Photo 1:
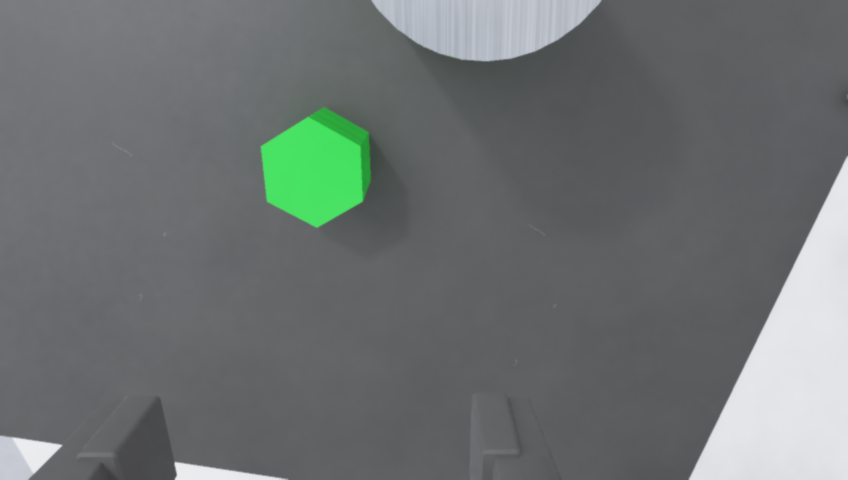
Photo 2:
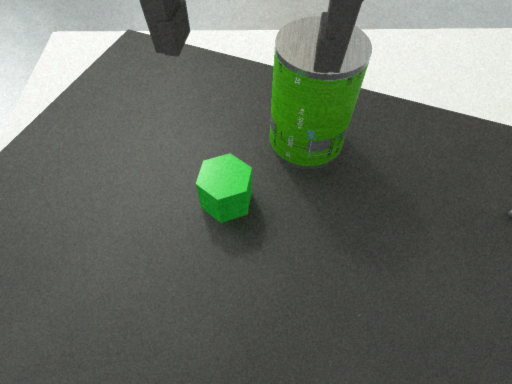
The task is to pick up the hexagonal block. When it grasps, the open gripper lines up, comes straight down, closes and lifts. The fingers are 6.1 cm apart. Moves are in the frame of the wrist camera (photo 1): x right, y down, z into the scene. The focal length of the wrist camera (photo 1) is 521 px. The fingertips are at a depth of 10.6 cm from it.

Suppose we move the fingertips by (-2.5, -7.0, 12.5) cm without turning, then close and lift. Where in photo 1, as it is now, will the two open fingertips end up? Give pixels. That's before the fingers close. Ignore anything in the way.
(250, 171) and (388, 170)

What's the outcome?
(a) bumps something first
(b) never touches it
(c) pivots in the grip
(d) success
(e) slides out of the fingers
d
